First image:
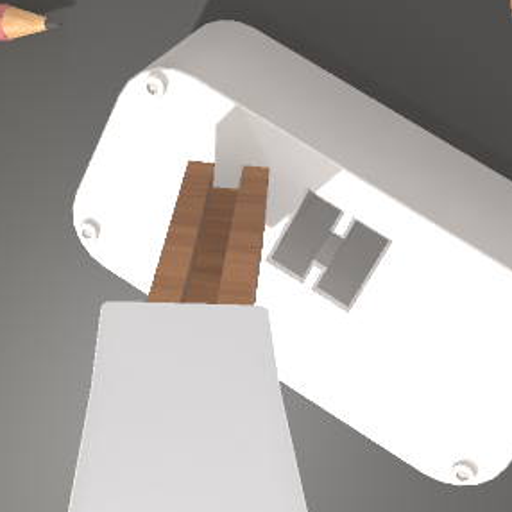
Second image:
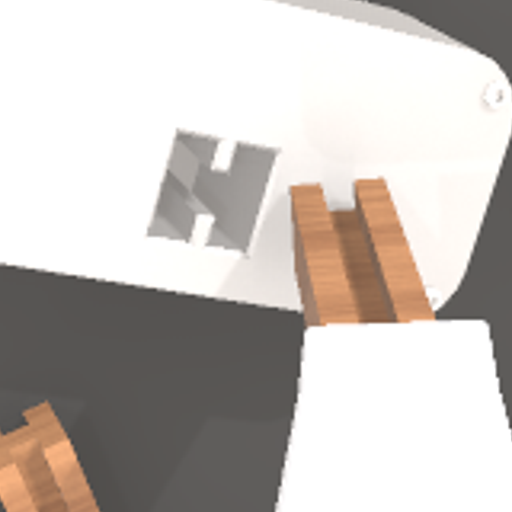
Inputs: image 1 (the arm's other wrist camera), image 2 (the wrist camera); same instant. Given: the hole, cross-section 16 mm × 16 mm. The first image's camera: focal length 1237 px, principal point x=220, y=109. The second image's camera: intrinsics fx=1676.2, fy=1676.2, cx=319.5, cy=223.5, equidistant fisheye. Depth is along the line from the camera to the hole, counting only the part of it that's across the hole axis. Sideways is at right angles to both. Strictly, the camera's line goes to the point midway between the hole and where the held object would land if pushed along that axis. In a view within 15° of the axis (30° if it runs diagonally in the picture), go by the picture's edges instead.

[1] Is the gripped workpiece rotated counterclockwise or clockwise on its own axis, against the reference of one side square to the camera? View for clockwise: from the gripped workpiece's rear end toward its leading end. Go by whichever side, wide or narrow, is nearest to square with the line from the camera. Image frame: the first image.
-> counterclockwise
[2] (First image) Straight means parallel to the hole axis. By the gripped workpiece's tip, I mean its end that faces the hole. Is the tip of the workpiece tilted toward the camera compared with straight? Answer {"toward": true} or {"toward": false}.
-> {"toward": false}
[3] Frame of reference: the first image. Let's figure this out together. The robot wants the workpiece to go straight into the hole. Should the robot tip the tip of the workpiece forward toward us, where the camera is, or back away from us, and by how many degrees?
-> Forward toward us, 10 degrees.
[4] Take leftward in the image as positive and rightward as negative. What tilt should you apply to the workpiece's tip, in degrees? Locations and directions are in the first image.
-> -14°
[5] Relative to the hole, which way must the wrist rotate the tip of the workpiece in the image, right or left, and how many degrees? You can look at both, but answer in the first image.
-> Right, 14 degrees
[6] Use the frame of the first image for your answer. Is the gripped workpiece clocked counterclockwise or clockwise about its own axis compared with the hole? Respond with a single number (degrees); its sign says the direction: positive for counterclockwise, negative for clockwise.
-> 21
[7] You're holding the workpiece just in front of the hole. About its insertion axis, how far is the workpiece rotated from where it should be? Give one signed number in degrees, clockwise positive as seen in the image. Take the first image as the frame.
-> -21°
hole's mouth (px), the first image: x=327, y=251
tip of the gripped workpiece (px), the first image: x=226, y=200
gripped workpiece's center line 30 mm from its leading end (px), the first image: x=208, y=285
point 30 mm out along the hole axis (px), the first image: x=267, y=338
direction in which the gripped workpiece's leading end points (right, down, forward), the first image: [0.09, -0.36, 0.93]
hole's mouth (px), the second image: x=214, y=195
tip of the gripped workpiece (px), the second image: x=339, y=225
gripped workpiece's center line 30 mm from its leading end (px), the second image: x=364, y=314
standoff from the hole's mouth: 3.5 mm
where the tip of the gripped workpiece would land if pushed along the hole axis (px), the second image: x=329, y=217
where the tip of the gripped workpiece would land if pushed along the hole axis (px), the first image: x=233, y=192
